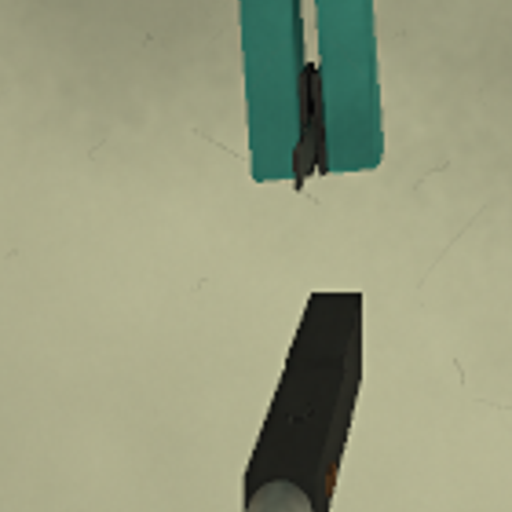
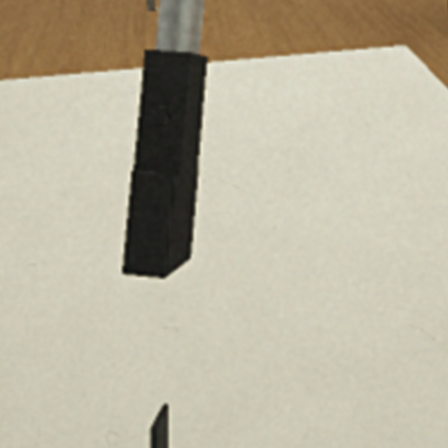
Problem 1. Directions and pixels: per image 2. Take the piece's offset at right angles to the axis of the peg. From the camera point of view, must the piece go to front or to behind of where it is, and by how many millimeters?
To front, 17.9 mm

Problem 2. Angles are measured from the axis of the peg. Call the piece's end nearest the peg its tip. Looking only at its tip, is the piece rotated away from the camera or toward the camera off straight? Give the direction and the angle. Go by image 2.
Toward the camera, 2°

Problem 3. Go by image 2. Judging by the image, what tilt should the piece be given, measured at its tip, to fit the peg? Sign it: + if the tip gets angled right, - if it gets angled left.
5°

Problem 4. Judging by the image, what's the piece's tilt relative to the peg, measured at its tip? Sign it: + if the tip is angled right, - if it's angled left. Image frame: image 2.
-5°

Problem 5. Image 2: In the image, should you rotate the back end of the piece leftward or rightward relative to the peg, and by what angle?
Leftward, 5°
